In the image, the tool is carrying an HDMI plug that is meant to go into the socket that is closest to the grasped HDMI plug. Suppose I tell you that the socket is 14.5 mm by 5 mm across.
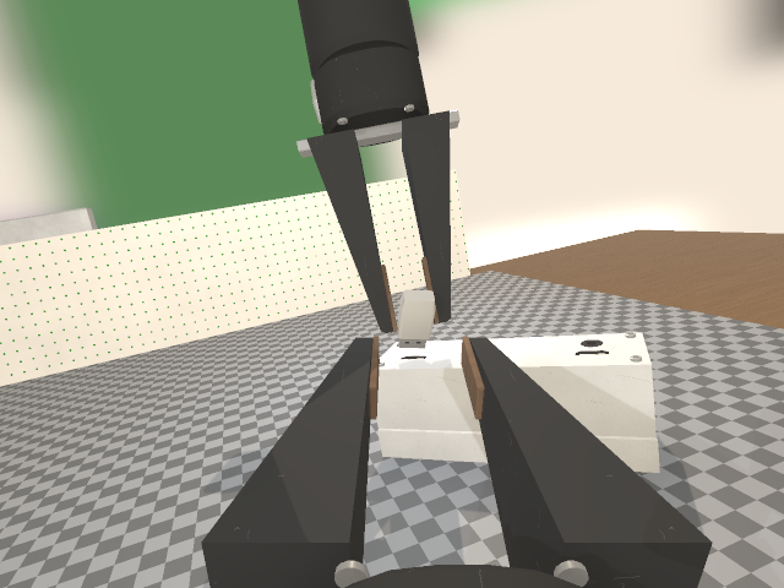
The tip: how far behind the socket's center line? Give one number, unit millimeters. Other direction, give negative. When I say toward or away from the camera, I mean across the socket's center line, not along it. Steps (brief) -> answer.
Tip at (411, 345), socket at (413, 357)
Gap along the axis ≈ 7.1 mm
Pushed straight in, it lands at (413, 357)
Its miss has a component of 0.0 px toward the viewer
Scale that way ≈ 0.62 px/mm
Offset = 0.0 / 0.62 = 0.0 mm
Answer: 0.0
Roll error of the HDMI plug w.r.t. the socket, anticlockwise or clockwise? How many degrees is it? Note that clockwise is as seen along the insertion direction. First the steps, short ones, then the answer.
Across its tip, its midline runs from (398, 345) to (424, 345)
Matched to the socket, that would run from (399, 341) to (424, 349)
So it's rolled about 23° anticlockwise
Answer: Anticlockwise, 23°
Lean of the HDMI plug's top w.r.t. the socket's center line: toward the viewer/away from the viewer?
Toward
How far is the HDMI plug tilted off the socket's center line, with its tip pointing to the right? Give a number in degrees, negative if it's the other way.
-13
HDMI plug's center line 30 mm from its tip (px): (418, 302)
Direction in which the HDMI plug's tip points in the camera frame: [-0.08, 0.78, 0.62]
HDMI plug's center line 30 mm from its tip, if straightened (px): (402, 291)
